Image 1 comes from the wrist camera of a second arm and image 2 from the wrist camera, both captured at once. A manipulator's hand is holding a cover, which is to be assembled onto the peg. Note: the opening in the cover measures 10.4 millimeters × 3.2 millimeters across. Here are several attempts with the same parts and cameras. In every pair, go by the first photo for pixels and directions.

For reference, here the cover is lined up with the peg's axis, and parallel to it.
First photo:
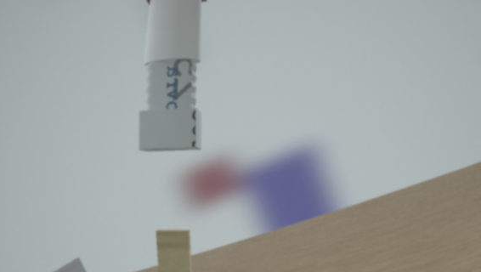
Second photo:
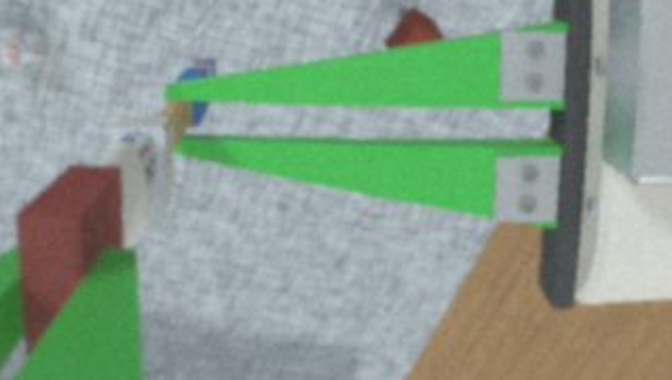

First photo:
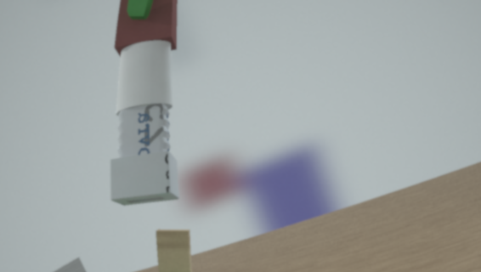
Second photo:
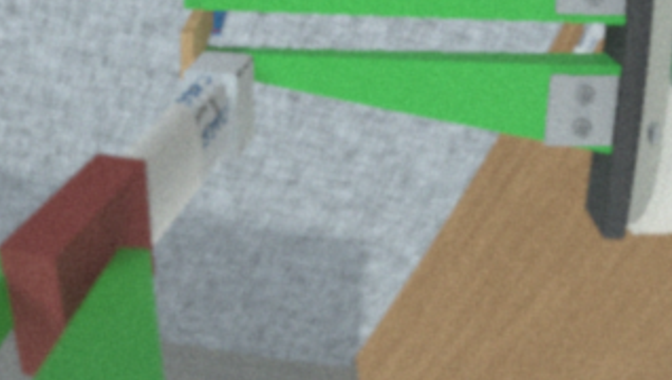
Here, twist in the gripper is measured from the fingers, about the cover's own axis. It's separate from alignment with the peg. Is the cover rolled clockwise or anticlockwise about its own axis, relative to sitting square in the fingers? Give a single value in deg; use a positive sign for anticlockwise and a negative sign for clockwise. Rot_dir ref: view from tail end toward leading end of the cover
+1
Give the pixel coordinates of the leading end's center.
(145, 200)
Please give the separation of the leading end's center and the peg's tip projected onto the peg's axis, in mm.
10 mm

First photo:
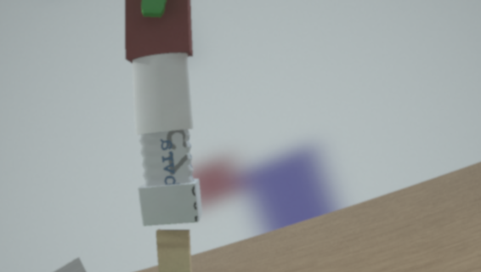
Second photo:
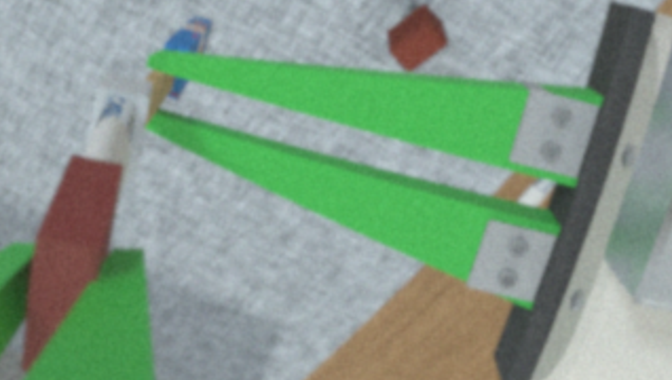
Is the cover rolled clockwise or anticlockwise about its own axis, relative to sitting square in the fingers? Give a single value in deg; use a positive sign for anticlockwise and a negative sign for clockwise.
-12
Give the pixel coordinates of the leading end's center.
(173, 220)
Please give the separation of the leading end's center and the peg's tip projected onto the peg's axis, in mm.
3 mm
